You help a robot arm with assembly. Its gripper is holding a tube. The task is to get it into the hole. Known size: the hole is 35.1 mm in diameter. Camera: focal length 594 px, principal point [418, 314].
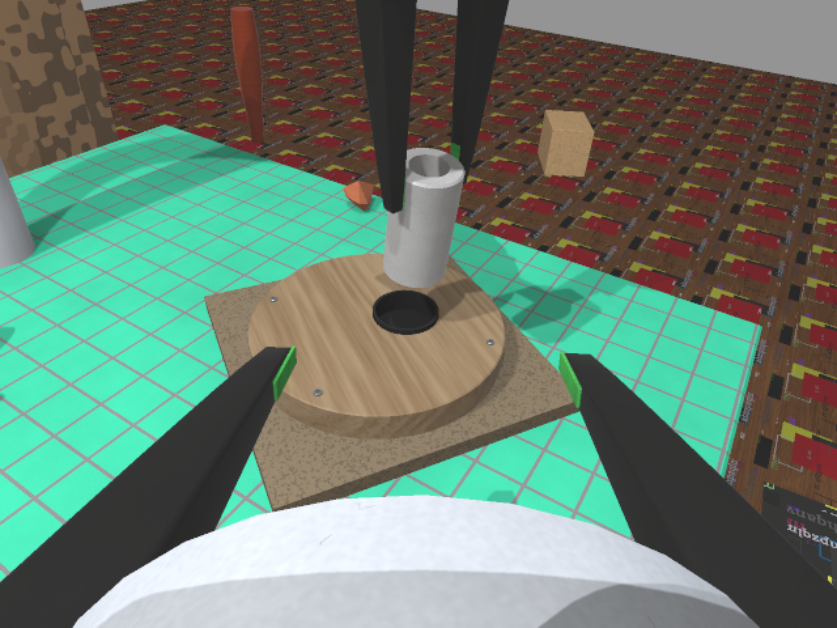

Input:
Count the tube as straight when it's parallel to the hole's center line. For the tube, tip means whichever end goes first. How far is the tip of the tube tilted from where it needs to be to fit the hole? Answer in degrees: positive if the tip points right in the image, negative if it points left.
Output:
-4°
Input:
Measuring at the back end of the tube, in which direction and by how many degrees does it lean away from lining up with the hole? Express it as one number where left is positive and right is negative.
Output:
-4°
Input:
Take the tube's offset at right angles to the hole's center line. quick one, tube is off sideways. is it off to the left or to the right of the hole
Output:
to the right
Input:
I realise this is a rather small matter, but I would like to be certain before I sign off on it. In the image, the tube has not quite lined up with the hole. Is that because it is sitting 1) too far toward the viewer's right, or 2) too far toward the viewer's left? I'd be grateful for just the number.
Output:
1
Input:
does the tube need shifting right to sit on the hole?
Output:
no
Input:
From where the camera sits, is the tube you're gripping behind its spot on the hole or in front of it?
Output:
In front
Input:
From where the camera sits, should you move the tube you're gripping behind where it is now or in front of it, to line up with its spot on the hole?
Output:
Behind
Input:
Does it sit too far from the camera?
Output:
No.
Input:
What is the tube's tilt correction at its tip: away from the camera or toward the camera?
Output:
The tip needs 7° toward the camera.
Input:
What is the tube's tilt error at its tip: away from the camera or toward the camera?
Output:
The tip is off by 7° away from the camera.
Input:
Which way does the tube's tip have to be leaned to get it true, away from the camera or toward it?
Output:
Toward
